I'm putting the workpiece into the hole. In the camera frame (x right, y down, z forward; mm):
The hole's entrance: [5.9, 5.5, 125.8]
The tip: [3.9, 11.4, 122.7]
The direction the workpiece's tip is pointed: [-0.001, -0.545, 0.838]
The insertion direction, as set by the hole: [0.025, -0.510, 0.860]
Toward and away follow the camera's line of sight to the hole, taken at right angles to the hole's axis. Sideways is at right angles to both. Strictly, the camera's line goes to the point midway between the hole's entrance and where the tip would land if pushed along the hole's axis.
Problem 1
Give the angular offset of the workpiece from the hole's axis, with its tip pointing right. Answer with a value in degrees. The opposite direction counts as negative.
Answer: -1.4
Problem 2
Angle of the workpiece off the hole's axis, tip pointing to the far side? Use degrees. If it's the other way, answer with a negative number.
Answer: -2.5
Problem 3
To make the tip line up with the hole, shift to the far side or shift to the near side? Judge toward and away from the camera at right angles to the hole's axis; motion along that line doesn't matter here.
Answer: near side
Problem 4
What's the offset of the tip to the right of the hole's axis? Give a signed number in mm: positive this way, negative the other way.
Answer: -2.0
